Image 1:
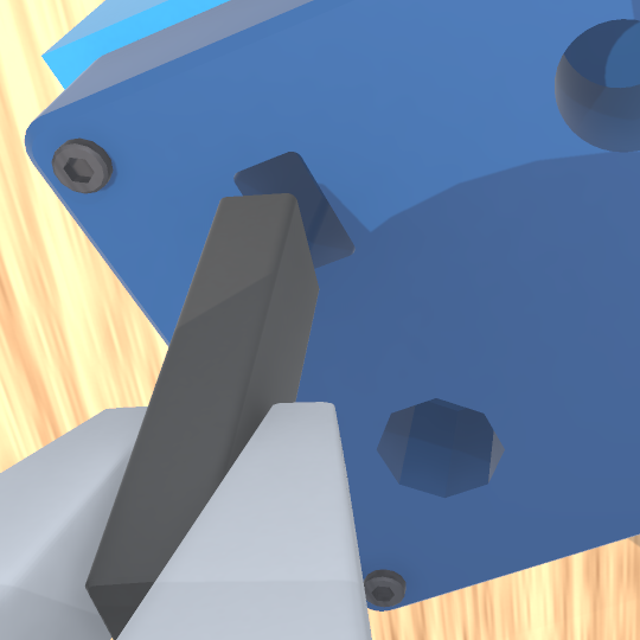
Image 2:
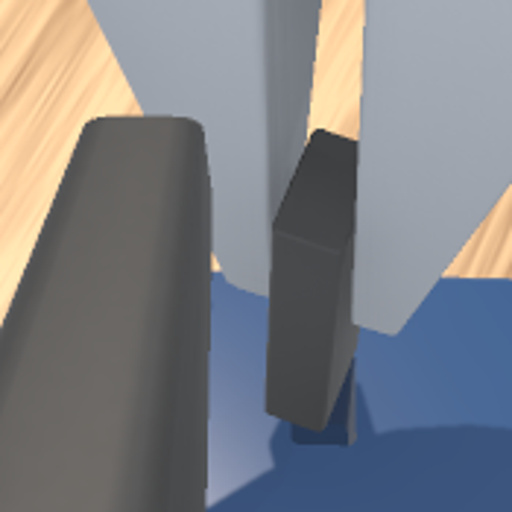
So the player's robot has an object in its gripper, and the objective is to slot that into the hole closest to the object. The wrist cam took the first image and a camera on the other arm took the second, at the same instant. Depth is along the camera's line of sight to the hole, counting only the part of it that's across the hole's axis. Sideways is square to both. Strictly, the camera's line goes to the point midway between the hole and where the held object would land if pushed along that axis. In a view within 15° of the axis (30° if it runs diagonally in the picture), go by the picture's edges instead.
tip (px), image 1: [271, 245]
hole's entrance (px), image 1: [295, 214]
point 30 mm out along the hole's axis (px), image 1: [215, 388]
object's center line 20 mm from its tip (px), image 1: [233, 384]
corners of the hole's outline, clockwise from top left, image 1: [229, 175], [296, 148], [358, 252], [294, 276]
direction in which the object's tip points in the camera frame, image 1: [-0.06, -0.65, 0.76]
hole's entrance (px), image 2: [323, 397]
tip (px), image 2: [311, 377]
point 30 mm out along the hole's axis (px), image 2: [336, 252]
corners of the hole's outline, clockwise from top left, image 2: [291, 350], [355, 352], [356, 445], [290, 444]
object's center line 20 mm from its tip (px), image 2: [317, 302]
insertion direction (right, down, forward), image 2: [-0.07, 0.57, 0.82]
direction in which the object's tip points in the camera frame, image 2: [-0.07, 0.46, 0.89]
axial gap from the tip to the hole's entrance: 5 mm
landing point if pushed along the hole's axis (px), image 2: [309, 399]
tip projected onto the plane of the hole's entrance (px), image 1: [282, 222]
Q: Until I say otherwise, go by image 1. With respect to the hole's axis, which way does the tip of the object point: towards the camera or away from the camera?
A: towards
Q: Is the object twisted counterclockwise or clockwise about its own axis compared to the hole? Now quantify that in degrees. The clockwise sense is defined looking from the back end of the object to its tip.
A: 20° clockwise
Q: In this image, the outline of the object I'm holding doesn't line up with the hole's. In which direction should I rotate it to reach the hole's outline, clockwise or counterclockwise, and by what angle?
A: Counterclockwise, 20°.
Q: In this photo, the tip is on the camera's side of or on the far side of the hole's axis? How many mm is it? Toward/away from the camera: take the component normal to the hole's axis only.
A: 1 mm to the far side
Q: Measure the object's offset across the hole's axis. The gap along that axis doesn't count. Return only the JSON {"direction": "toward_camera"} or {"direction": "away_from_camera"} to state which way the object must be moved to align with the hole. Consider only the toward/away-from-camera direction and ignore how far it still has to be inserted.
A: {"direction": "toward_camera"}
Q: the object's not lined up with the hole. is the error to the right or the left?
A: to the left
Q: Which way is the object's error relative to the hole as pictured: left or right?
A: Left
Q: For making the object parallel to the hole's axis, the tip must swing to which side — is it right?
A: yes
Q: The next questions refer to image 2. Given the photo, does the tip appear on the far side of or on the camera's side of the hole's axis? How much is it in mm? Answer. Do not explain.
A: 0 mm
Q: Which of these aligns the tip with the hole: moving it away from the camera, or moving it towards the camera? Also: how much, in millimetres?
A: 0 mm
